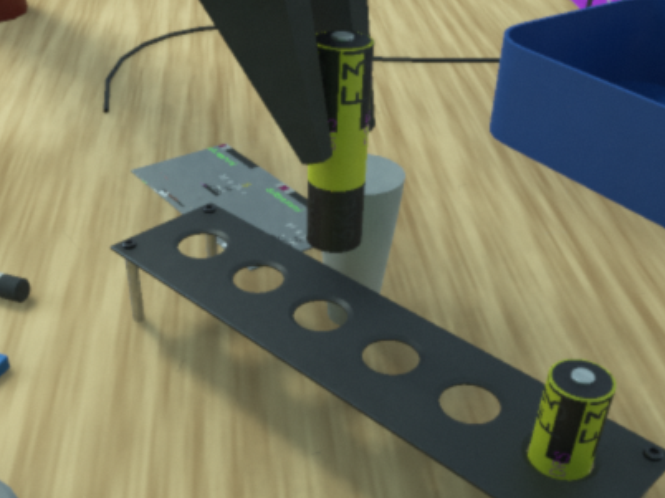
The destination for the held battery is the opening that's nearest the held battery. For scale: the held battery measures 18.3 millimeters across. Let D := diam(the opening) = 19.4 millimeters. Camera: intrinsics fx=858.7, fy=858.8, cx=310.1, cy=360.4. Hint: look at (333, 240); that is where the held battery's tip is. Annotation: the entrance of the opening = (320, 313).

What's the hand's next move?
Tilt the held battery's top 2° toward the camera, pivoting on its tip. Shift the held battery 3.6 mm left and 3.2 mm away from the camera. Then push it straight in.
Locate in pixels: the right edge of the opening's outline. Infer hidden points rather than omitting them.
(347, 313)
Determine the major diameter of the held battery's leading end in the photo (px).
55 px
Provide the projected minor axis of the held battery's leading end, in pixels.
27 px
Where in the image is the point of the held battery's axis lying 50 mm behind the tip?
(340, 90)
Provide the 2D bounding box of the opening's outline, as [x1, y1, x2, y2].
[293, 297, 347, 329]
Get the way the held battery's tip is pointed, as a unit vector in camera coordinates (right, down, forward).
[-0.02, 0.80, 0.60]
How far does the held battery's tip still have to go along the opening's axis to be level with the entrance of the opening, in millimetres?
32.2 mm
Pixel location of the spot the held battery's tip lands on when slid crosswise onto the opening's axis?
(323, 234)
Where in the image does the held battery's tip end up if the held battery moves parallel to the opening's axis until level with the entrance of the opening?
(330, 318)
